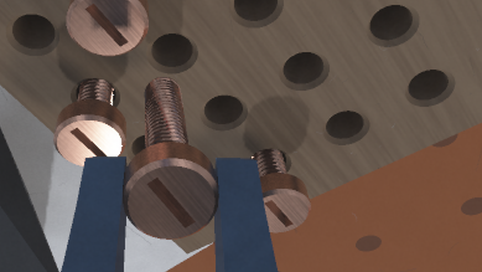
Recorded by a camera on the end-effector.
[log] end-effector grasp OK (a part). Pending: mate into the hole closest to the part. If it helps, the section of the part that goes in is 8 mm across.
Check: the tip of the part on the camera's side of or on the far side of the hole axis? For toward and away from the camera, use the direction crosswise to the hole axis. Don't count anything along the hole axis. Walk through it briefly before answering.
Tip at (162, 92), hole at (172, 53)
Gap along the axis ≈ 7.7 mm
Pushed straight in, it lands at (162, 70)
Its miss has a component of 16.3 px away from the camera
Scale that way ≈ 3.58 px/mm
Offset = 16.3 / 3.58 = 4.6 mm
Answer: far side
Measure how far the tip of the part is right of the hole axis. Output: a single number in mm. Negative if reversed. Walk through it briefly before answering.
Tip at (162, 92), hole at (172, 53)
Gap along the axis ≈ 7.7 mm
Pushed straight in, it lands at (162, 70)
Its miss has a component of 10.0 px left
Scale that way ≈ 4.49 px/mm
Offset = 10.0 / 4.49 = 2.2 mm
Answer: -2.2
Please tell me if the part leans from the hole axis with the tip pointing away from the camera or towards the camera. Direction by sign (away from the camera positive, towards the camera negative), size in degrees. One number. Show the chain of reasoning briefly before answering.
If it were straight, the part would be seen about 41° from end-on
It's seen about 28° from end-on
Its rear end leans 41 - 28 = 13° towards the camera, so its tip points away from the camera
Answer: 13
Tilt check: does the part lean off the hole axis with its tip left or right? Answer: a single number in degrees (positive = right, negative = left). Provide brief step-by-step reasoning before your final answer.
Tip at (162, 92)
30 mm back along its center line: (169, 177)
If it were straight, that would be at (164, 208)
The difference has a component of 6.1 px right
At about 5.92 px/mm, that's 6.1 / 5.92 = 1.0 mm
Its rear end leans asin(1.0 / 30) = 2° that way, so its tip points left
Answer: -2
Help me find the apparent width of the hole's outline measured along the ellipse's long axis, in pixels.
42
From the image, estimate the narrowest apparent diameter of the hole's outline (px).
33
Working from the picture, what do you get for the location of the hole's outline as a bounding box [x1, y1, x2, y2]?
[151, 36, 193, 70]
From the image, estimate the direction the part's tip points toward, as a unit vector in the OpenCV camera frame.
[-0.05, -0.33, 0.94]
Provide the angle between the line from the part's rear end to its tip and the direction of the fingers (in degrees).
25
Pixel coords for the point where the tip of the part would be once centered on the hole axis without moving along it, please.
(172, 75)
